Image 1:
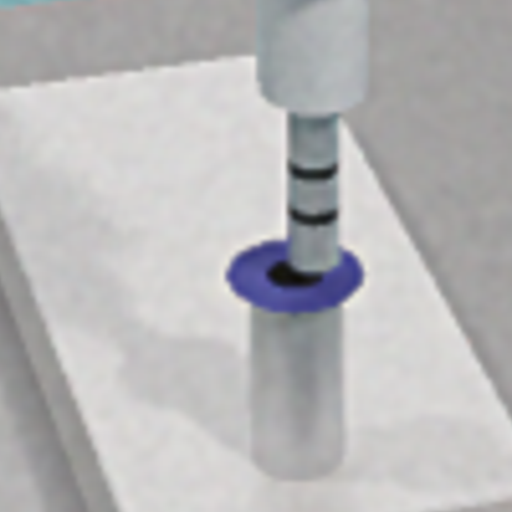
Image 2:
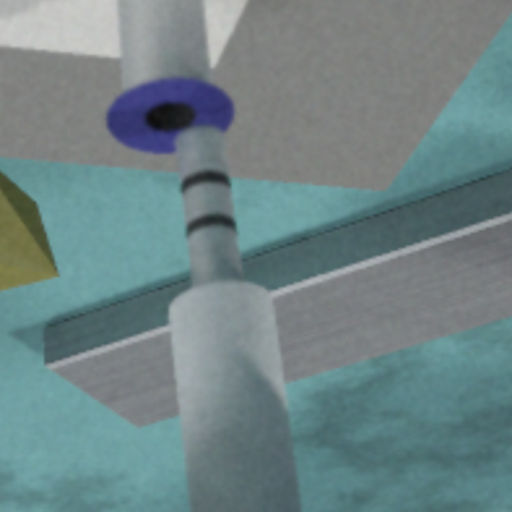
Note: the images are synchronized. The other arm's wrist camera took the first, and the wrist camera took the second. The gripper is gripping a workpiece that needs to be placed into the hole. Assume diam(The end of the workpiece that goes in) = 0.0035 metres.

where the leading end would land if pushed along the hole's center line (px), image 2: (197, 112)
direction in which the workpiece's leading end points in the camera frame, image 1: [-0.05, 0.79, 0.61]
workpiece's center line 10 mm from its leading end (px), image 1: (313, 137)
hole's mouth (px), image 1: (295, 274)
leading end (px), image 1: (314, 263)
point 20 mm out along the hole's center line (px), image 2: (191, 363)
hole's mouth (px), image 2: (170, 116)
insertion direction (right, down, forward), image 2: [-0.05, -0.89, 0.45]

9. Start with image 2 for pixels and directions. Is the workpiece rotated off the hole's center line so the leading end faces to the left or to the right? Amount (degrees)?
left, 1°

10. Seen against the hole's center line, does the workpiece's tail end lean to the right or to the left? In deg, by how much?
right, 1°

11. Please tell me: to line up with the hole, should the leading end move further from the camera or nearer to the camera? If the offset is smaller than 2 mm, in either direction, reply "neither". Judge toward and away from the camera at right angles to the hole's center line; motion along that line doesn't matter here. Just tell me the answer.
neither
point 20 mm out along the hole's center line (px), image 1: (292, 14)

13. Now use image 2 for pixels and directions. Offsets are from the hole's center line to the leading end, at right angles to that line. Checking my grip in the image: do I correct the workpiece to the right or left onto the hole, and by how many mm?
Left, 2 mm
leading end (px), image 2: (199, 133)
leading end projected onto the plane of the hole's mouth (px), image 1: (314, 287)

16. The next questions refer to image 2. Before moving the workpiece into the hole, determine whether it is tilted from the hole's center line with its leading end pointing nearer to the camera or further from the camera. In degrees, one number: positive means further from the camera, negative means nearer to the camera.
-1

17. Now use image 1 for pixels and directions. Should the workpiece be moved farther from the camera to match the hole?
Yes
